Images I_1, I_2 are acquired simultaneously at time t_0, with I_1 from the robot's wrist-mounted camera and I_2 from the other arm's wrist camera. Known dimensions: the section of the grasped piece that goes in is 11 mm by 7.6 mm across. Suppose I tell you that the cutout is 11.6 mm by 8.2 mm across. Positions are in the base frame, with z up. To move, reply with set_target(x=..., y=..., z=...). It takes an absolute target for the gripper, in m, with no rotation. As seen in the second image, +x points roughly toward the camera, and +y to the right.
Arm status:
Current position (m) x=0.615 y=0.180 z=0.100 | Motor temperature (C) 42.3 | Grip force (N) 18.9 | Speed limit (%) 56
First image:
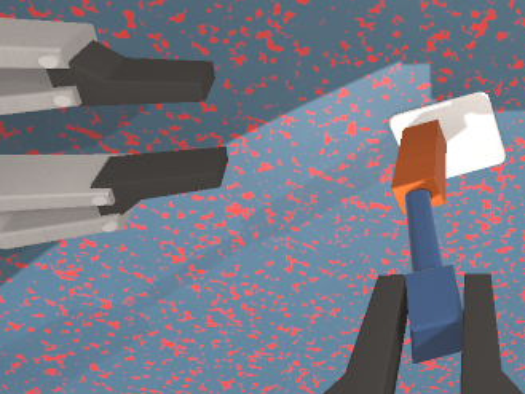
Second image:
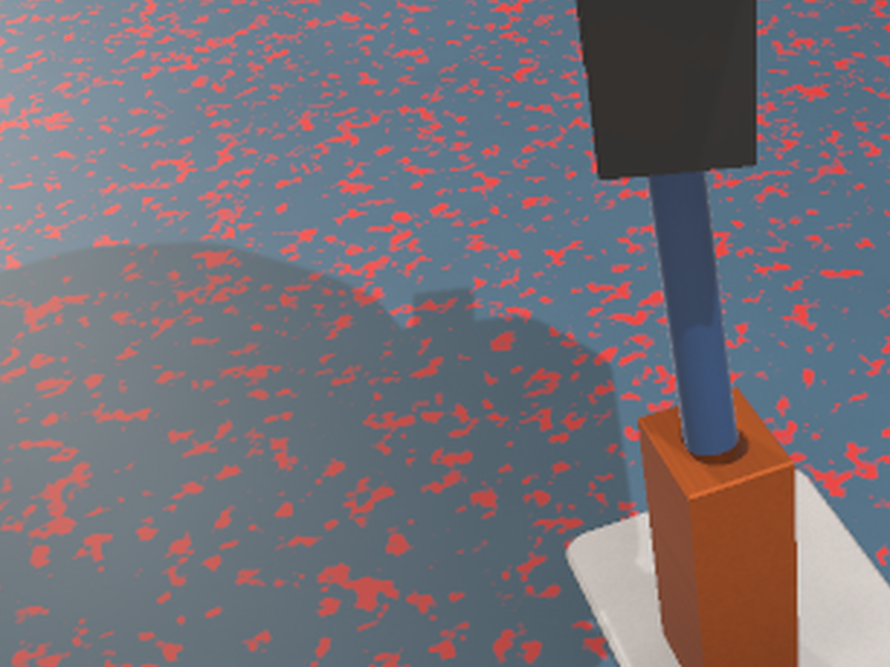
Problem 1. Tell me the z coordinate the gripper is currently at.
0.100 m
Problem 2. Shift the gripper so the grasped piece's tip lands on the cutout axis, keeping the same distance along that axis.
set_target(x=0.614, y=0.180, z=0.100)
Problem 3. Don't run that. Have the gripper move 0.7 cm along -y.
set_target(x=0.615, y=0.173, z=0.100)
